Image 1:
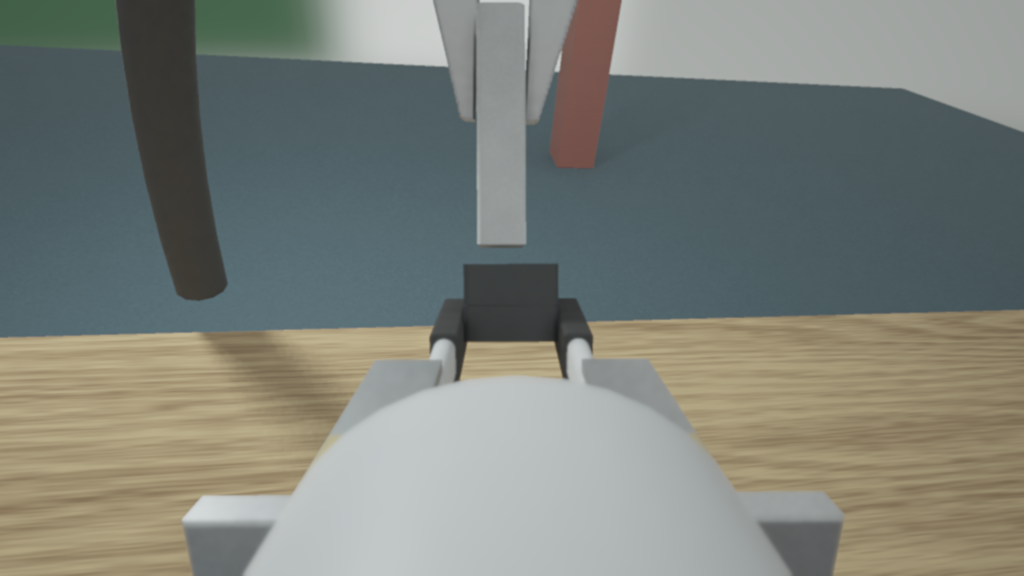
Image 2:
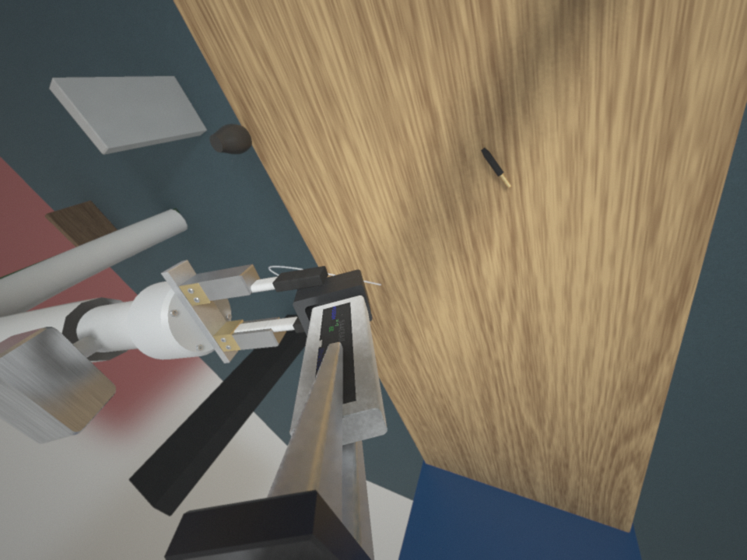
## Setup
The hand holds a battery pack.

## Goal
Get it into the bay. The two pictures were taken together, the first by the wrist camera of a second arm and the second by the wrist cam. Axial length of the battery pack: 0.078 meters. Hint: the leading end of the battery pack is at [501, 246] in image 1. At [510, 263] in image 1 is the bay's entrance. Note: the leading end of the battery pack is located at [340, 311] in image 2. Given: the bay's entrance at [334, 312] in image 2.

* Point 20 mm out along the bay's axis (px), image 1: [510, 206]
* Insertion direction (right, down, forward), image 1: [0.00, 1.00, 0.04]
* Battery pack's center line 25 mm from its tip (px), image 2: [340, 337]
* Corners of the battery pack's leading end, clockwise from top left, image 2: [311, 308], [362, 294], [368, 314], [319, 327]
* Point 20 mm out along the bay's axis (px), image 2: [333, 331]
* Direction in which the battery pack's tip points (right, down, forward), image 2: [-0.11, -0.45, 0.88]
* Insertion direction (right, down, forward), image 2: [-0.11, -0.45, 0.88]
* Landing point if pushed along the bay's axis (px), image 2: [340, 306]
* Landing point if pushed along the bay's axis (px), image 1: [501, 263]
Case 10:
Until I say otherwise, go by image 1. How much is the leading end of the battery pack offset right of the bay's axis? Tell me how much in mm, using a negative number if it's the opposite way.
-3
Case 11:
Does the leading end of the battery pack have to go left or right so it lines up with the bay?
Right
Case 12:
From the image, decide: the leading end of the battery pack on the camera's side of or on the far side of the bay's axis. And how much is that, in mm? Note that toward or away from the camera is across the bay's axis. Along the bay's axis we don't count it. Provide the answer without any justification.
Far side, 5 mm
